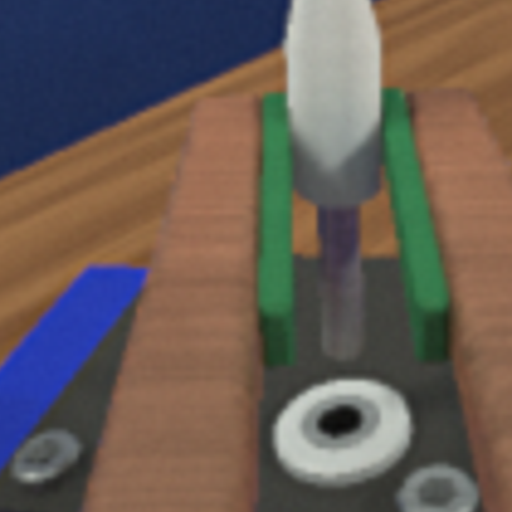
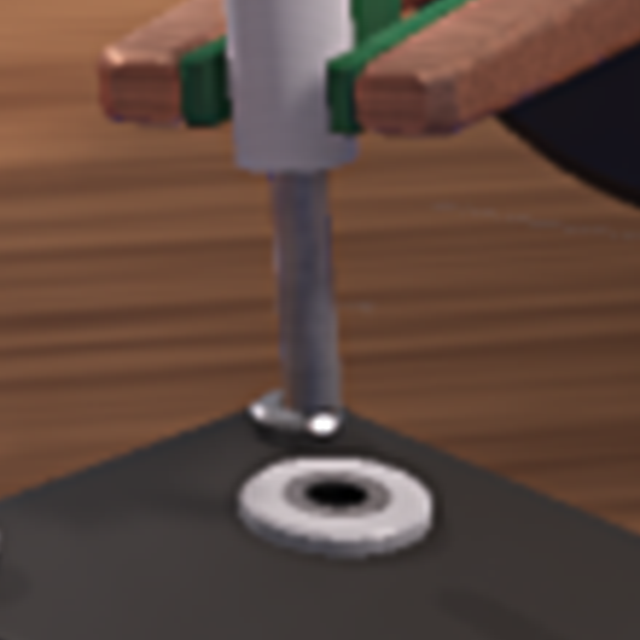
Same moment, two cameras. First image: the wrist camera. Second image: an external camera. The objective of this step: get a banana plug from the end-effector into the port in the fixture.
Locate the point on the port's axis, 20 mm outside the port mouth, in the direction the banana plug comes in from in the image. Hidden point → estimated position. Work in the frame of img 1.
x=301, y=232

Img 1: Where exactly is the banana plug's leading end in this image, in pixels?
x=343, y=350

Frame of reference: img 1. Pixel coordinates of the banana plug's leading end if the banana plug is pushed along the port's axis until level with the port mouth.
x=355, y=410

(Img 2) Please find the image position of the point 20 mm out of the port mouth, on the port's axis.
x=351, y=226

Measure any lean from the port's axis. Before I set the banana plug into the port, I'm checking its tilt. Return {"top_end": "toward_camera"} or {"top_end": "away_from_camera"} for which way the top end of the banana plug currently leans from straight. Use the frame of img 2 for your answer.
{"top_end": "away_from_camera"}

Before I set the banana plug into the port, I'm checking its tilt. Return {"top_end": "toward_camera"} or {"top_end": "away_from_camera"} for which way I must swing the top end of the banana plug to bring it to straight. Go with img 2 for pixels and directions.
{"top_end": "toward_camera"}

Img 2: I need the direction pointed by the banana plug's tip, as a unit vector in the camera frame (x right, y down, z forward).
[0.05, 0.95, 0.31]

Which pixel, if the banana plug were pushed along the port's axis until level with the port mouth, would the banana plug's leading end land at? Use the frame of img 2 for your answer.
x=308, y=496

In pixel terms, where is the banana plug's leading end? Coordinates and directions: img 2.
x=313, y=412

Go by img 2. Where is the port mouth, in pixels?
x=337, y=494

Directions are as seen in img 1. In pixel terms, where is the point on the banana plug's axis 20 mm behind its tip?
x=336, y=163

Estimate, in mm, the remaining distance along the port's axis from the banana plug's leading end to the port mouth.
6.4 mm

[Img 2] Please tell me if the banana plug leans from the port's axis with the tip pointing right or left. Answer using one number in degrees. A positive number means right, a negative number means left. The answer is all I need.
6

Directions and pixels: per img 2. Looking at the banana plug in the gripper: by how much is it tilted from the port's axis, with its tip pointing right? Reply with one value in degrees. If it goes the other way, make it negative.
6

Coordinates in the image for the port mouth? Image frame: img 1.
x=340, y=421

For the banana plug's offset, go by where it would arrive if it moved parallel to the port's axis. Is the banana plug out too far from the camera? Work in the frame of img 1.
Yes

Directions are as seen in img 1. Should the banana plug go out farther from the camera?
No

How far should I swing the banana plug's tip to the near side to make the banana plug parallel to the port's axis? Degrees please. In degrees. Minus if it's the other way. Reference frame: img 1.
5

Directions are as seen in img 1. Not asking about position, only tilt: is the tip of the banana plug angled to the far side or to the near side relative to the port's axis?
far side
